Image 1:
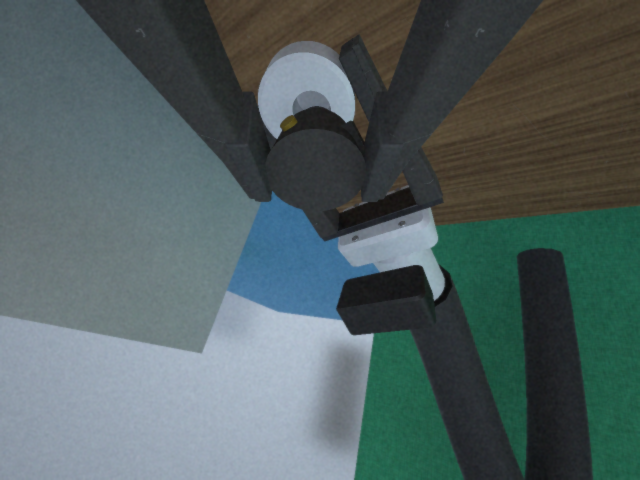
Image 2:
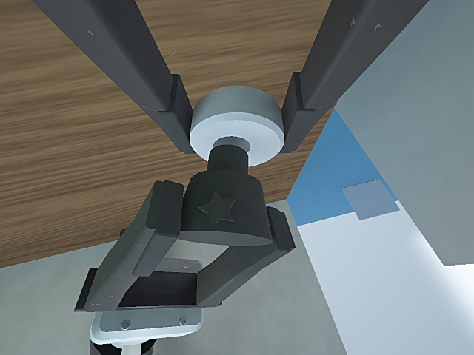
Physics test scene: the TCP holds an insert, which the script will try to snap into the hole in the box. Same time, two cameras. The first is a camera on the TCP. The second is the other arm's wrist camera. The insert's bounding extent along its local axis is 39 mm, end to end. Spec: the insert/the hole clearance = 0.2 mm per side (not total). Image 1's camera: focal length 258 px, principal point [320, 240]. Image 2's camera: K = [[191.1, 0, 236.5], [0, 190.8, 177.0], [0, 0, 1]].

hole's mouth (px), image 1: [311, 111]
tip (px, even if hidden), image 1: [317, 124]
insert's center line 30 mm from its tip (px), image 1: [316, 162]
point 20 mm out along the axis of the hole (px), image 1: [307, 133]
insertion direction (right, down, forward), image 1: [0.07, -0.79, 0.60]
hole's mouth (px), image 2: [231, 147]
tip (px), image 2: [229, 155]
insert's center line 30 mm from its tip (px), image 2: [223, 217]
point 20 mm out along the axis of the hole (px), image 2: [231, 183]
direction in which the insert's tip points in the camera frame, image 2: [0.06, -0.90, 0.43]
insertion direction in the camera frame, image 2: [0.01, -0.92, 0.40]
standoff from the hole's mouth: 7.1 mm
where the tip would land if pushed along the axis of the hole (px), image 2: [229, 142]
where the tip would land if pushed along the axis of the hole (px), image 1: [318, 117]
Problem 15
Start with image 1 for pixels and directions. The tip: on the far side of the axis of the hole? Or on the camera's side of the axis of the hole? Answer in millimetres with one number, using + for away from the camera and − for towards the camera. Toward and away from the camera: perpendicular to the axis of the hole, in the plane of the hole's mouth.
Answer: 2.4
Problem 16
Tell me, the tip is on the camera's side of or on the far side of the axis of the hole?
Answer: far side
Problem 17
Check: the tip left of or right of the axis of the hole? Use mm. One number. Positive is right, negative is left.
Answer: 3.6
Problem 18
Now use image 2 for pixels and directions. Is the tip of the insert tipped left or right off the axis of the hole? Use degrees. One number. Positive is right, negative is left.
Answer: 3
